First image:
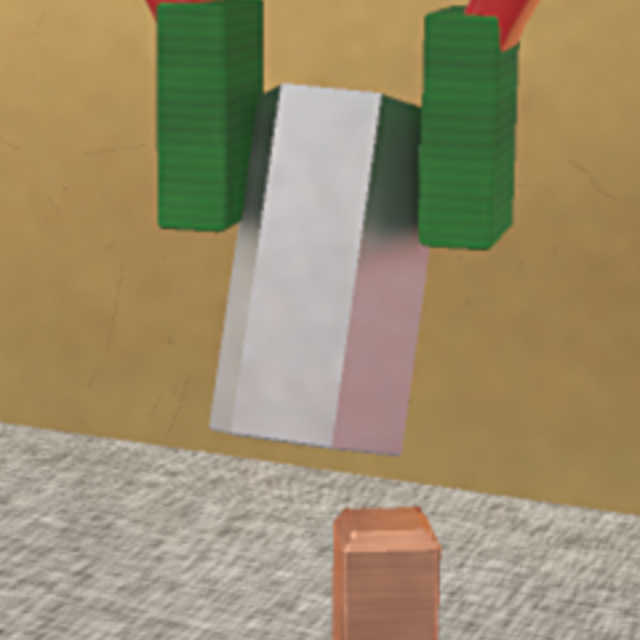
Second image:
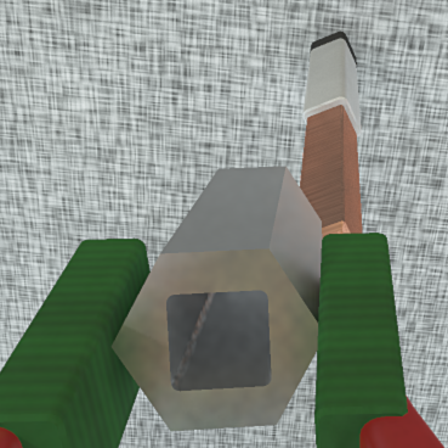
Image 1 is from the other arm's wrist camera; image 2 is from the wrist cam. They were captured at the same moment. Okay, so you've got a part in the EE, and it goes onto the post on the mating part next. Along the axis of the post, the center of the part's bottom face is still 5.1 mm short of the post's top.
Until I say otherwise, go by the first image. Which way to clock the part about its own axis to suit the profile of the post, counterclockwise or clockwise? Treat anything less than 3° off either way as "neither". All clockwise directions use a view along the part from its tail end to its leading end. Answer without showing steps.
counterclockwise
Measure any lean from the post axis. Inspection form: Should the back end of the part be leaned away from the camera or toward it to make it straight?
The back end should be leaned 16.3° toward the camera.
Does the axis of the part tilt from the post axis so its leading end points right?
no
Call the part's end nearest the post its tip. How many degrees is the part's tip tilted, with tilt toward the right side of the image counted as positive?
-7.0°
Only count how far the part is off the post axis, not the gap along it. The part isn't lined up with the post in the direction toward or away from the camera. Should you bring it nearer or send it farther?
Nearer
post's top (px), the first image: [386, 519]
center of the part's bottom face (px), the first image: [303, 442]
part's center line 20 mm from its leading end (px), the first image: [324, 300]
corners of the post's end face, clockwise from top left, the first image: [342, 506], [419, 504], [432, 531], [351, 534]
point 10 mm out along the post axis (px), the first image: [388, 445]
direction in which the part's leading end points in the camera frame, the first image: [-0.14, 0.99, -0.09]
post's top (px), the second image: [329, 256]
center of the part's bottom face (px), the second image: [255, 223]
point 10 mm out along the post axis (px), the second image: [328, 287]
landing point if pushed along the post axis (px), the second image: [258, 209]
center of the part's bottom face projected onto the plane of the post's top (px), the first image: [303, 477]
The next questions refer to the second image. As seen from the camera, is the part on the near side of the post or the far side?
near
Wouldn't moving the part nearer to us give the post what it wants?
No
